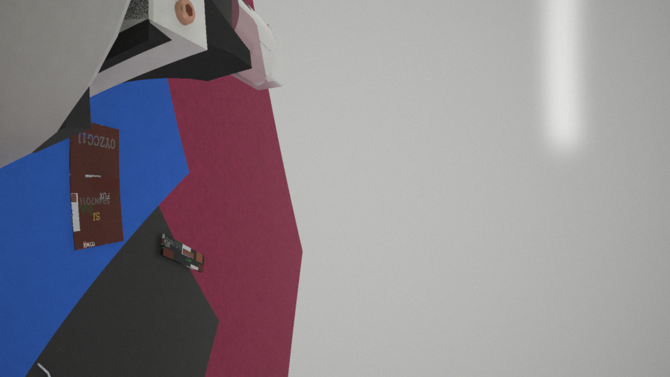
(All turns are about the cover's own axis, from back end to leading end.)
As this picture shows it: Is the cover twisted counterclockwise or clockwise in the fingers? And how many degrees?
clockwise, 4°

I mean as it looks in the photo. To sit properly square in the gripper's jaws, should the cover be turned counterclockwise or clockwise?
counterclockwise

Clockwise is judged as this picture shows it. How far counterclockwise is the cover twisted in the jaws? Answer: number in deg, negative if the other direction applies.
-4

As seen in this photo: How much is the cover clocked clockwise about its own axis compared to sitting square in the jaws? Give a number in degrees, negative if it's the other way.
4
